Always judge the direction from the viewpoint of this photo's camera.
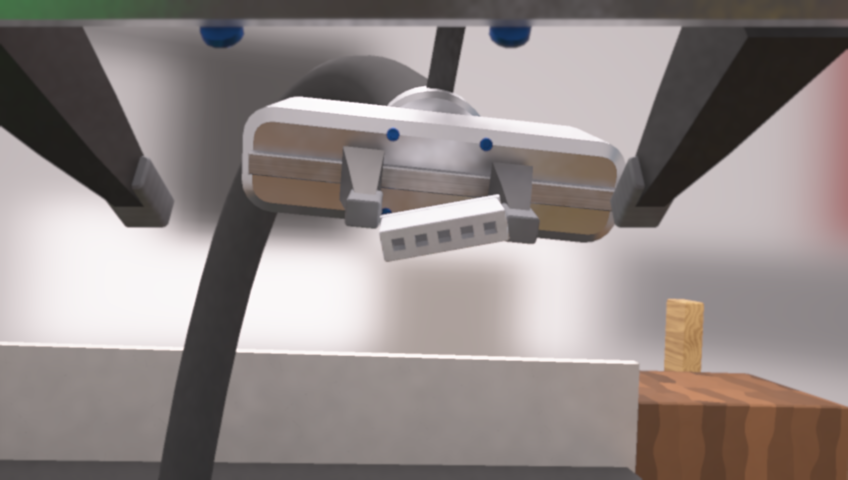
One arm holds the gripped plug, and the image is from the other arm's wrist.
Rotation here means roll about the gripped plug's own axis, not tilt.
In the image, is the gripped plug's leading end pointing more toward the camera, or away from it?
Toward

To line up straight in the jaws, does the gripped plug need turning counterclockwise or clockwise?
Clockwise
